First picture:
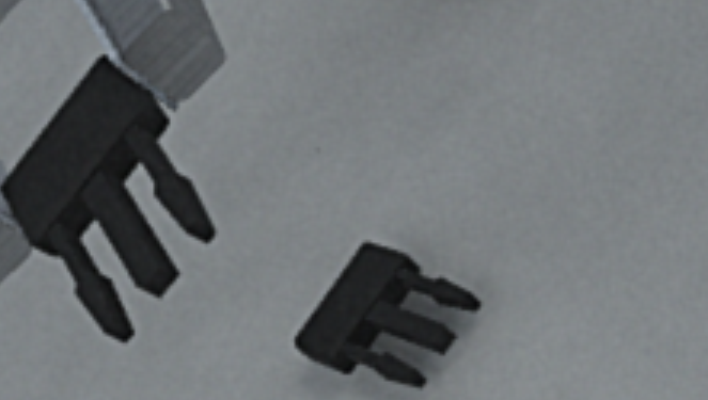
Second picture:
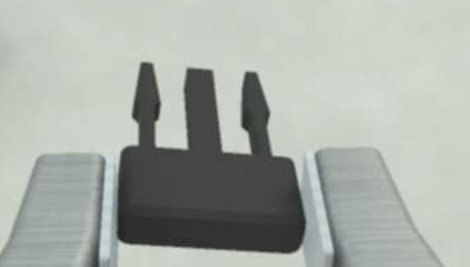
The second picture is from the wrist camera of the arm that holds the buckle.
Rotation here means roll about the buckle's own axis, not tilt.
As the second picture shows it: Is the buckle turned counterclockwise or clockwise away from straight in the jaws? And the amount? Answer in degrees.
7.9° clockwise
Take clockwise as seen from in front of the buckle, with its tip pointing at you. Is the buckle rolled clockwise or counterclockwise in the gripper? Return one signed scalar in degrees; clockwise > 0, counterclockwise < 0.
-7.9
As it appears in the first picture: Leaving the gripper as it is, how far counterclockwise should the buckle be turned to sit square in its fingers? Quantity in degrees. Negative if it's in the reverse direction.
-7.9
